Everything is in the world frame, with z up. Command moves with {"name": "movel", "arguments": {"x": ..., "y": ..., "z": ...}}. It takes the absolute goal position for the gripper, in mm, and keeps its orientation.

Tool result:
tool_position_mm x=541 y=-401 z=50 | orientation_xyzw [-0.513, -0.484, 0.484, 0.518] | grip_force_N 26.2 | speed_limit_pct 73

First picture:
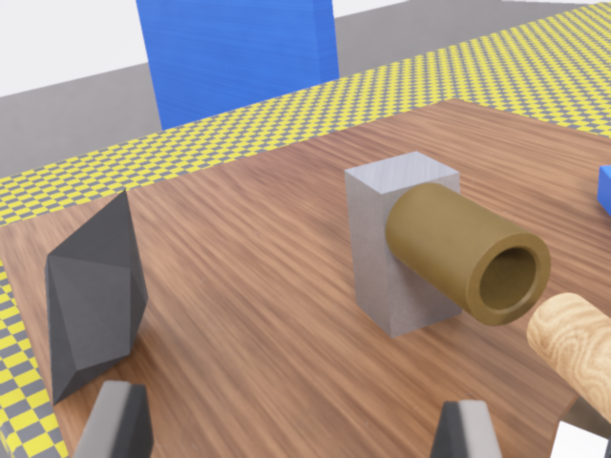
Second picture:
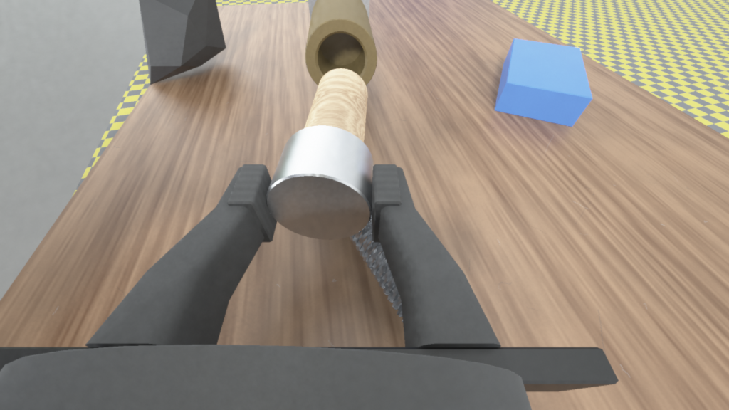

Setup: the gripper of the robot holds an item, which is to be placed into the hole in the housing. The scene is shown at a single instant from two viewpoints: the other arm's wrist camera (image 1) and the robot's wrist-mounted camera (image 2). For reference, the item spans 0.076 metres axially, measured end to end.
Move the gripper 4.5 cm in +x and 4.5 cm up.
{"name": "movel", "arguments": {"x": 586, "y": -401, "z": 95}}
